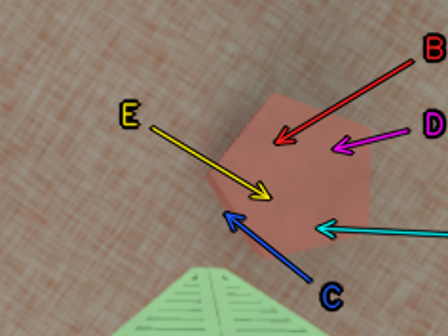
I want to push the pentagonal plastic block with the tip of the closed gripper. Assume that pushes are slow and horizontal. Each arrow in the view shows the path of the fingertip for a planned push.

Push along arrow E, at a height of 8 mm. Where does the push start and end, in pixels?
From [152, 128] to [268, 197]

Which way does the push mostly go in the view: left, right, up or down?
right

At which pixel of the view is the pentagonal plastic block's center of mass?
[289, 178]

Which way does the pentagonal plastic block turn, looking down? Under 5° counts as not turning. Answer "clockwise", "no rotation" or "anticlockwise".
anticlockwise
